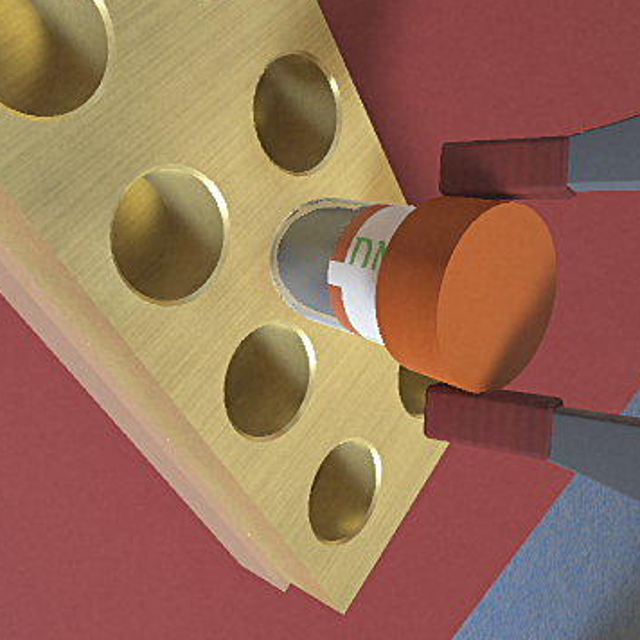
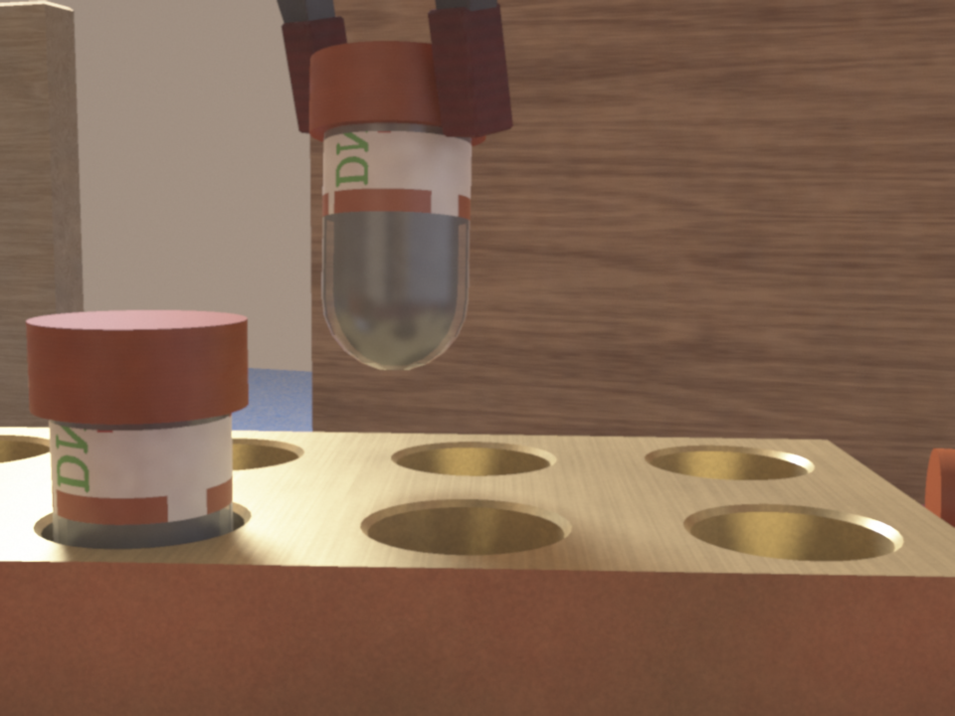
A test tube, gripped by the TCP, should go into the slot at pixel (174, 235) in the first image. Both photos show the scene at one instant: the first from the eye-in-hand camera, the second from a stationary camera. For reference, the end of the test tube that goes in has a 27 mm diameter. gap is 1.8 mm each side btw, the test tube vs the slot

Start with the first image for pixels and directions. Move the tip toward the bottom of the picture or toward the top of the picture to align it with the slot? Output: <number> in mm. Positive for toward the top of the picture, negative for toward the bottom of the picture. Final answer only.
+0.8

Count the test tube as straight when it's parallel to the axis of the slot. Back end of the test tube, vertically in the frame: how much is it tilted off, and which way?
4.5°, down

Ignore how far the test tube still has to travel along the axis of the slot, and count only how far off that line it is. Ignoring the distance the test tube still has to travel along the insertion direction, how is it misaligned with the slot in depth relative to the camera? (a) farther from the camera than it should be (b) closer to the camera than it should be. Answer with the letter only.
a

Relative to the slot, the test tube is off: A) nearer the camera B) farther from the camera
B

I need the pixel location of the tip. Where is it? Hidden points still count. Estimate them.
(293, 251)

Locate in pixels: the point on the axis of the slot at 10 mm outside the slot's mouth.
(200, 238)

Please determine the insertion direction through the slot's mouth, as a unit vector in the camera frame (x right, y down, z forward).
[-0.68, -0.09, 0.73]

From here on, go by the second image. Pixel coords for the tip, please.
(394, 369)

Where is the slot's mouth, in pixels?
(473, 457)

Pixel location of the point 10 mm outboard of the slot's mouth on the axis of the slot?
(474, 407)

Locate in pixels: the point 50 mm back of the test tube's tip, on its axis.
(398, 98)

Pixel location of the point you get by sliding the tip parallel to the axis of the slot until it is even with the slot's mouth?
(394, 471)

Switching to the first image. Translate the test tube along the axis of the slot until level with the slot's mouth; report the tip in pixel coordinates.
(240, 245)

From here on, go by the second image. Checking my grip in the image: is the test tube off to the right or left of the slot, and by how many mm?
Left, 15.3 mm

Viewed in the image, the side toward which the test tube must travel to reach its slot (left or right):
Right
